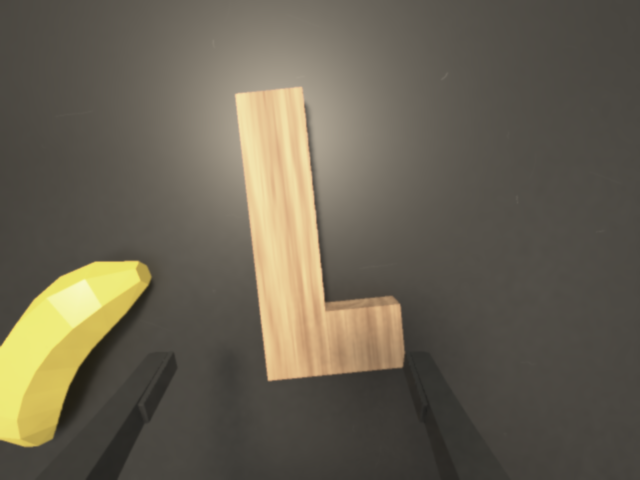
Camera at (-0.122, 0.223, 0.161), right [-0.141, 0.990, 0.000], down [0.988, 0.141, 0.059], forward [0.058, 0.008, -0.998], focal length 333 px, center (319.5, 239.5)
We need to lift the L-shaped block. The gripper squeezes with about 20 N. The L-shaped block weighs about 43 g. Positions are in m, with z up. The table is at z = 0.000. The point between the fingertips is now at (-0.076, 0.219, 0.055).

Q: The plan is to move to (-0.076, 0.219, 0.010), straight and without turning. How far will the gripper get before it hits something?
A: About 0.039 m

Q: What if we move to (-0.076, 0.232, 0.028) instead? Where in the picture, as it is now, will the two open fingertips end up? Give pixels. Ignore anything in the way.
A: (236, 335) and (417, 335)

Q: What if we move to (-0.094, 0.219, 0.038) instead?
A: (201, 295) and (399, 294)

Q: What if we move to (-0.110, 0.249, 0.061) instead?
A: (276, 271) and (522, 270)

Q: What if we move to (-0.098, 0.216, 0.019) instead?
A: (210, 273) and (382, 273)

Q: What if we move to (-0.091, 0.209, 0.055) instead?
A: (148, 311) and (377, 310)
